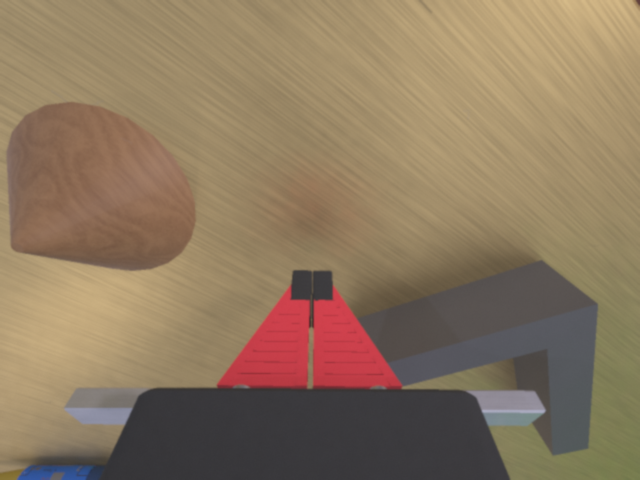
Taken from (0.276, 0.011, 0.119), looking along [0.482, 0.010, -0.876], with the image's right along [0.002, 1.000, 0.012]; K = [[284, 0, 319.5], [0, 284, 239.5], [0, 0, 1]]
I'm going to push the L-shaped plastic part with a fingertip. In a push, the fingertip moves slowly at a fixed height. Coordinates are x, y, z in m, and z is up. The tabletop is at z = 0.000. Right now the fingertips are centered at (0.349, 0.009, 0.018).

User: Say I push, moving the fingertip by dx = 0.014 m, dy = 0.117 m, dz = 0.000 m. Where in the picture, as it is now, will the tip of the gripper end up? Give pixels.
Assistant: (566, 298)

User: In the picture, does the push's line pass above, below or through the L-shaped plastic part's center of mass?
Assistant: Above it

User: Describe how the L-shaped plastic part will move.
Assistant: It slides, and turns clockwise by about 10° (seen from above).
